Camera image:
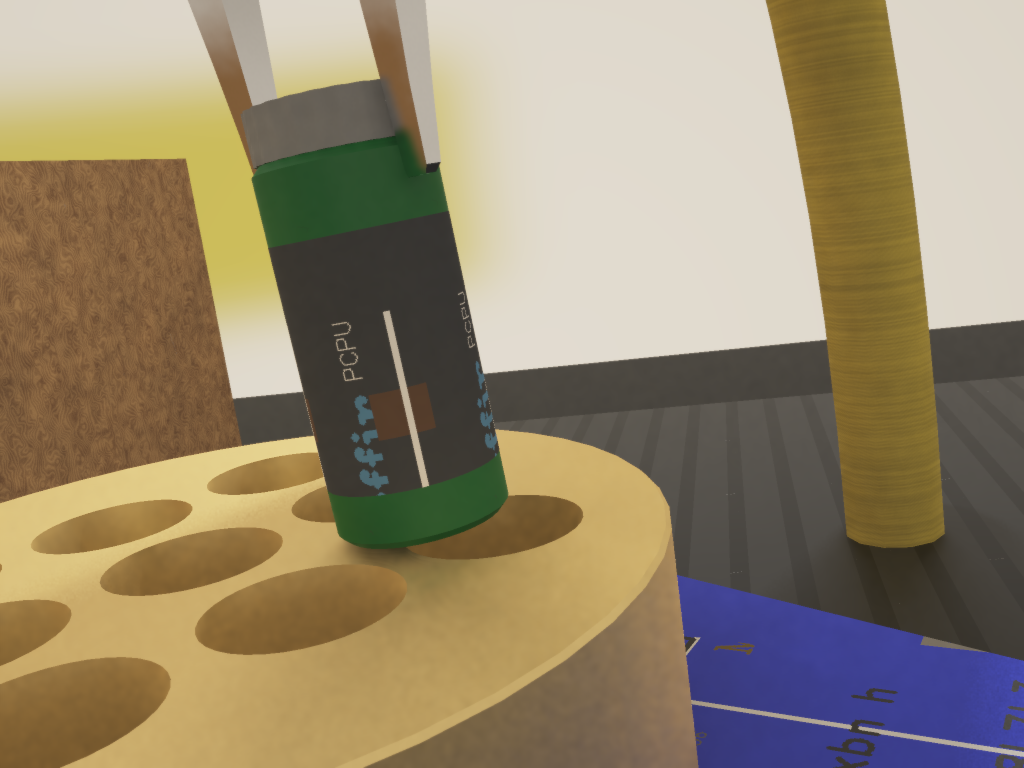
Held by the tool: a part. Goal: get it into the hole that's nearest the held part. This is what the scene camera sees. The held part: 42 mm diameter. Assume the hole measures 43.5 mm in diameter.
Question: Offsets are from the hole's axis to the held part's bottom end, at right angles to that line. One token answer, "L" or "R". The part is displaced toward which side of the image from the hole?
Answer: L
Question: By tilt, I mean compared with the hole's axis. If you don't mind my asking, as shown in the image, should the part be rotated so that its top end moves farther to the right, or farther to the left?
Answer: Its top end should move 3.5° farther to the right.
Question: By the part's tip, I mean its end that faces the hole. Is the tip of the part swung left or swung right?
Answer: It's swung right.
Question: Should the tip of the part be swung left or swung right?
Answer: It should be swung left.
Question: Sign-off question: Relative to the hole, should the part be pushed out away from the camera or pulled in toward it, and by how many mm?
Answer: In toward the camera, 4.8 mm
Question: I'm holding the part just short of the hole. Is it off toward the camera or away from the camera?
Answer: It's off away from the camera.
